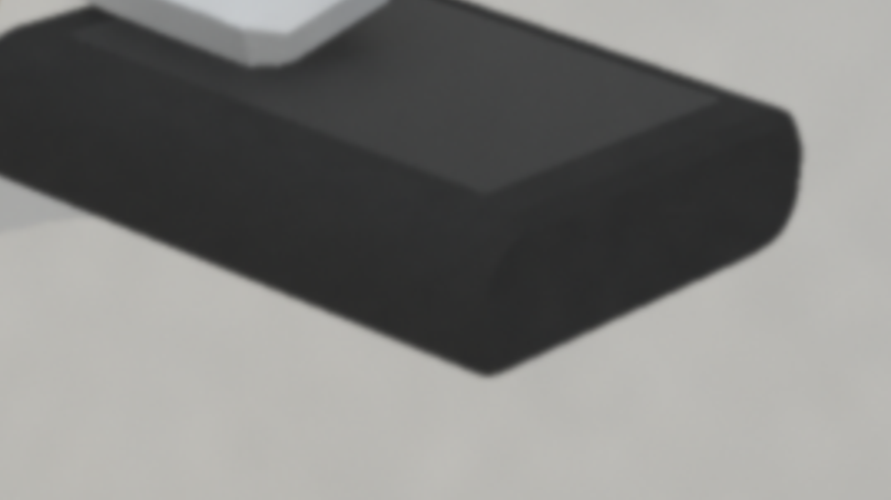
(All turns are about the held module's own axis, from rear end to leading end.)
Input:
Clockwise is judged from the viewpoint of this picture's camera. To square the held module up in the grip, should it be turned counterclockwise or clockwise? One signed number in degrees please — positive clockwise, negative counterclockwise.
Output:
-13.1
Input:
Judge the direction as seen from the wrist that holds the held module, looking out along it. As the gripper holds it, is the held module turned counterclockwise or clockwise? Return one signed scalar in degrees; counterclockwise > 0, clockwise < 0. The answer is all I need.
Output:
13.1
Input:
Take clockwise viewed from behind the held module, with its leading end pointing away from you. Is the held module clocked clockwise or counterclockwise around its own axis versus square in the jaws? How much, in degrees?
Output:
Counterclockwise, 13.1°
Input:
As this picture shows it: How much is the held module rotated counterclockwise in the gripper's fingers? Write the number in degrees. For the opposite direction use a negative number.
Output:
-13.1
